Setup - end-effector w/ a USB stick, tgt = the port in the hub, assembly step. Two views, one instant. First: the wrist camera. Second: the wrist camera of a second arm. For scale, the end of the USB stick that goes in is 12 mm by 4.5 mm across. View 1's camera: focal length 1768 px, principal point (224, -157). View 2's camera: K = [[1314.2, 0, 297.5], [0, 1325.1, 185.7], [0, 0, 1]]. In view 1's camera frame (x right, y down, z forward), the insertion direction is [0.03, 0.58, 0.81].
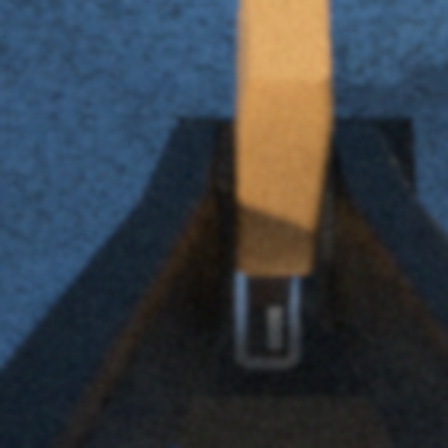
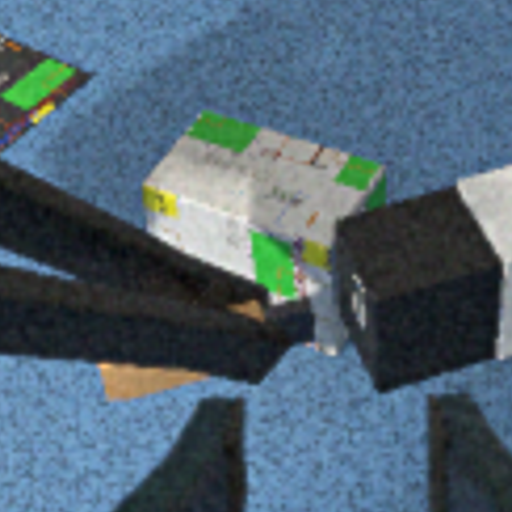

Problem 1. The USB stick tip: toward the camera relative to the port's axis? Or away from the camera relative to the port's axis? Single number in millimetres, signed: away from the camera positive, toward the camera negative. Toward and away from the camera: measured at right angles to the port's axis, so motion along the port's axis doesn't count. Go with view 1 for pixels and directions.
+1

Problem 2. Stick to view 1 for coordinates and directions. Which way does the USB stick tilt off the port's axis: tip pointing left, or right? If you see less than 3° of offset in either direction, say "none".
none

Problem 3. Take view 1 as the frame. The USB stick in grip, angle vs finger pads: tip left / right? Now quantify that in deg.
Left, 2°
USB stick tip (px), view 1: (268, 253)
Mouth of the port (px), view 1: (267, 304)
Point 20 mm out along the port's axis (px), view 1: (266, 233)
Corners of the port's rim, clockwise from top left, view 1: (245, 251), (288, 252), (289, 358), (245, 358)
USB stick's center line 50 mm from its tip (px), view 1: (287, 20)
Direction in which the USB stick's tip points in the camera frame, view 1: [-0.01, 0.58, 0.81]
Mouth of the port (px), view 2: (359, 301)
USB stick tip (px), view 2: (312, 317)
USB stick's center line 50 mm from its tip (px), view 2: (107, 373)
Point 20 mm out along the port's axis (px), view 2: (280, 325)
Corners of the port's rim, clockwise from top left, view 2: (355, 277), (362, 291), (363, 325), (356, 311)
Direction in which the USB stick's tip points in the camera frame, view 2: [0.96, -0.24, 0.16]
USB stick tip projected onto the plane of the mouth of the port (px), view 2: (359, 303)
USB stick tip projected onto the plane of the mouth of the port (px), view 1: (269, 295)
